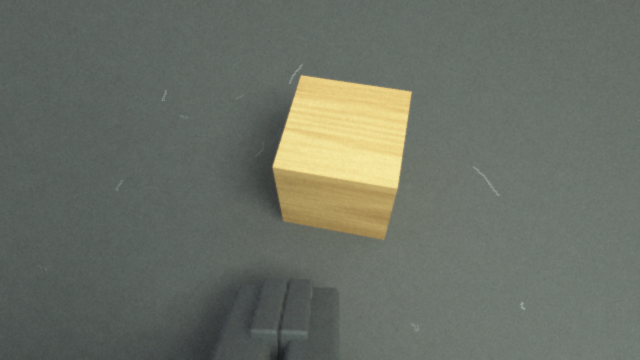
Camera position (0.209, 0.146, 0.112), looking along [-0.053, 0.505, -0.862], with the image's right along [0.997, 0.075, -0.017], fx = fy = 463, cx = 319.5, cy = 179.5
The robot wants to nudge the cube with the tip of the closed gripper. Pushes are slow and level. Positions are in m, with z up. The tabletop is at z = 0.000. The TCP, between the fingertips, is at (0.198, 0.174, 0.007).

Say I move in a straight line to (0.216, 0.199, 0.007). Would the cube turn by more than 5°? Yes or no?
Yes

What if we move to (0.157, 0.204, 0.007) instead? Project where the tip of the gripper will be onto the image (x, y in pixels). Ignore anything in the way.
(148, 182)
